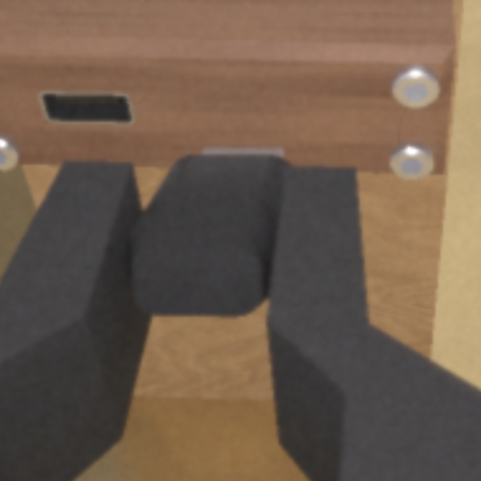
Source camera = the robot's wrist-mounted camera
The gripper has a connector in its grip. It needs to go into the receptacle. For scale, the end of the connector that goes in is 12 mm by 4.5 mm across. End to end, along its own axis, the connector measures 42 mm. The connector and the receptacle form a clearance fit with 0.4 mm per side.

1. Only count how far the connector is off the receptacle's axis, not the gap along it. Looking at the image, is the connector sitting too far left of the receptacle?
No

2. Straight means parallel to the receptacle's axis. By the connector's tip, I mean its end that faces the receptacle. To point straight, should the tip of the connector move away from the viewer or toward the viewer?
toward

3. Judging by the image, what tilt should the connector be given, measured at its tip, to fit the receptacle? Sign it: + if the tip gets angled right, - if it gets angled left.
-7°

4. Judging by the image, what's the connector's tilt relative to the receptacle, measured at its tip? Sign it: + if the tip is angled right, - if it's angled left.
7°
